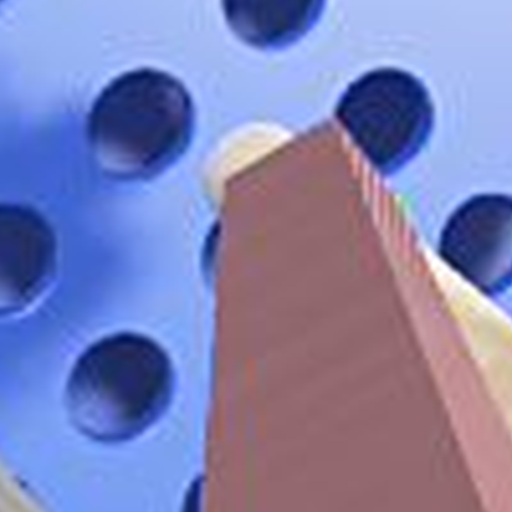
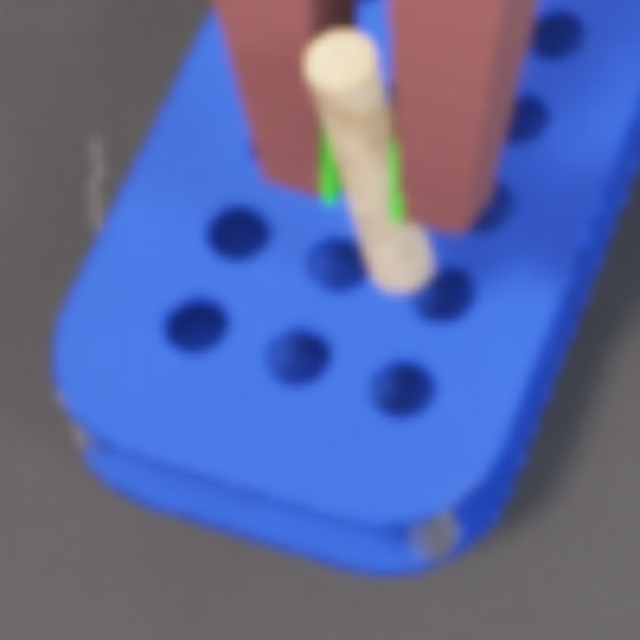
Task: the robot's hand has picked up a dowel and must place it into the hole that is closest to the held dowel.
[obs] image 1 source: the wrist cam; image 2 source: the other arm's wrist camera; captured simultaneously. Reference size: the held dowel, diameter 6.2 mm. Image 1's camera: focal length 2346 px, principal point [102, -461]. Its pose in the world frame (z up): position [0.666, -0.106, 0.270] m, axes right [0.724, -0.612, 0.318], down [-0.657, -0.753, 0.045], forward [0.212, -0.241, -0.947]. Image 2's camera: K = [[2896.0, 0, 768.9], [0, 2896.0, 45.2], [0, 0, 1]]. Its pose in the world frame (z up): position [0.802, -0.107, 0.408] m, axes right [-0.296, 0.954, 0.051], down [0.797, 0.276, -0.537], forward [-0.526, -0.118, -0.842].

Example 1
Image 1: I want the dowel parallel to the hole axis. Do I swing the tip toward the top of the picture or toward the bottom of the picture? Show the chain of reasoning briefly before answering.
Tip at [253, 175]
20 mm back along its center line: [427, 333]
If it were straight, that would be at [407, 298]
The difference has a component of 38.6 px toward the bottom of the picture
At about 19.92 px/mm, that's 38.6 / 19.92 = 1.9 mm
Its rear end leans asin(1.9 / 20) = 5° that way, so its tip points toward the top of the picture
So: Down
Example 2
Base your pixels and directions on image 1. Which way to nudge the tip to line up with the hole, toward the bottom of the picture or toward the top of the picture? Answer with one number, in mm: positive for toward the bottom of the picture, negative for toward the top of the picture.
-0.8
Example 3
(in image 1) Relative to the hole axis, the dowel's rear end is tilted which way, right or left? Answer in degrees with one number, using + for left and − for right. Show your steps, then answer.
Tip at [253, 175]
20 mm back along its center line: [427, 333]
If it were straight, that would be at [407, 298]
The difference has a component of 21.9 px right
At about 18.5 px/mm, that's 21.9 / 18.5 = 1.2 mm
Its rear end leans asin(1.2 / 20) = 3° that way, so its tip points left
So: -3
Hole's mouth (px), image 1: [142, 126]
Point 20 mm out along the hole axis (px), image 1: [270, 234]
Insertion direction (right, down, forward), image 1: [-0.32, -0.04, 0.95]
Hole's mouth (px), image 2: [442, 293]
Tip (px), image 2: [401, 266]
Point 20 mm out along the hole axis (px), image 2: [433, 198]
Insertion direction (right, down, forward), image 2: [-0.05, 0.54, 0.84]
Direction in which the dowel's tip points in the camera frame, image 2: [0.05, 0.58, 0.81]
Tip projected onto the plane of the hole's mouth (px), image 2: [406, 304]
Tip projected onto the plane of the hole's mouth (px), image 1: [200, 133]
